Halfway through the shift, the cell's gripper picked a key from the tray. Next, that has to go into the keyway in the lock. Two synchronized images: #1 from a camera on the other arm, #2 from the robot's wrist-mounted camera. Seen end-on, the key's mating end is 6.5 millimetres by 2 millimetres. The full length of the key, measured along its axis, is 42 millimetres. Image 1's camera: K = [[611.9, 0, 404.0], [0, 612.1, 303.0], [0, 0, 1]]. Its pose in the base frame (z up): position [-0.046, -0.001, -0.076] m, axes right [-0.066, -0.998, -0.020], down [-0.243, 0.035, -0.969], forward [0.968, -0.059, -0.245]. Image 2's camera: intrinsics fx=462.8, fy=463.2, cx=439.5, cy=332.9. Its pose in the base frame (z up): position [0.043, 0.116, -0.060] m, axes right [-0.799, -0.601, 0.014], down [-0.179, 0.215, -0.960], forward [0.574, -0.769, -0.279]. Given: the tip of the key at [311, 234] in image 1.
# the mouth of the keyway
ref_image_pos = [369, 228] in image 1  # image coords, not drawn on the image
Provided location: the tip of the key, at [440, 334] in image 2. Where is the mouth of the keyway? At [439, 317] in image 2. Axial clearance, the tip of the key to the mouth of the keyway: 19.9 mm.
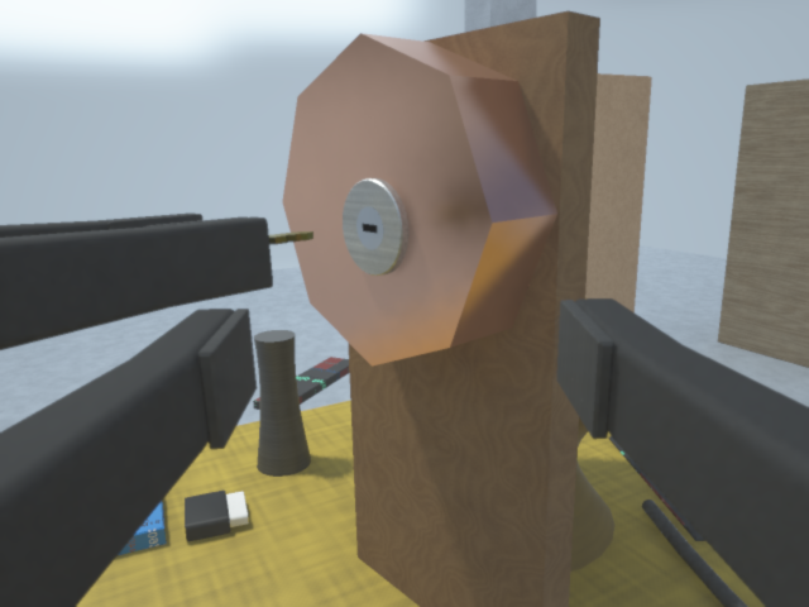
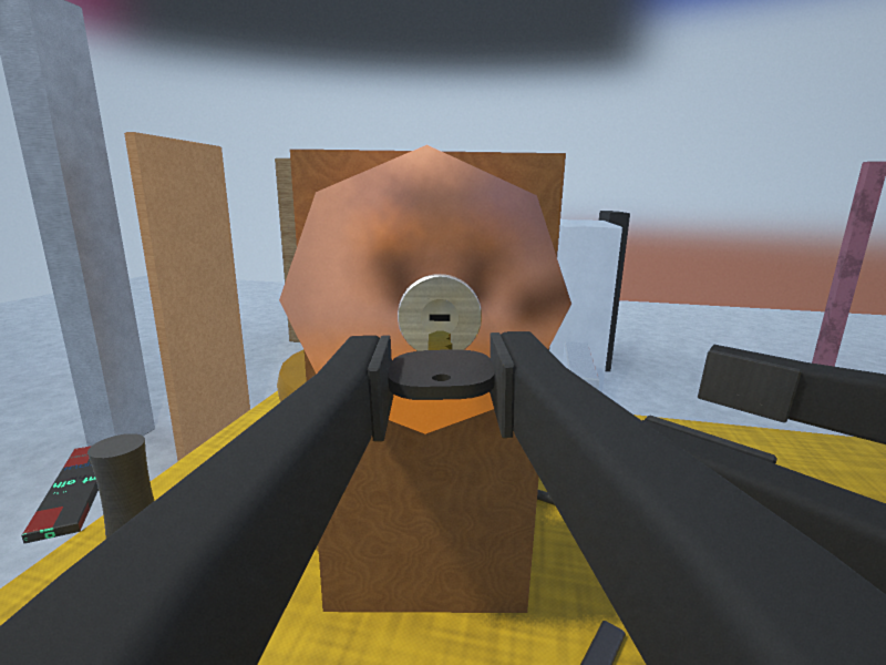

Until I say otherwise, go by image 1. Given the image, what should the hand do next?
Turn the key 2 degrees clockwise, as seen from its rear end. Then guide it straight in.
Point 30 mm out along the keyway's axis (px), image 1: [278, 239]
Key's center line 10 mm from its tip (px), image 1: [278, 239]
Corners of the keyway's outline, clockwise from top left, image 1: [362, 223], [377, 225], [377, 233], [362, 231]
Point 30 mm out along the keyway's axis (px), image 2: [440, 345]
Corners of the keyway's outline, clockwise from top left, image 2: [429, 314], [450, 314], [450, 321], [429, 321]
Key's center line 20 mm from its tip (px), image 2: [440, 356]
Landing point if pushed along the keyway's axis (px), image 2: [439, 317]
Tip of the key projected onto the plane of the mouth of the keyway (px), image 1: [369, 227]
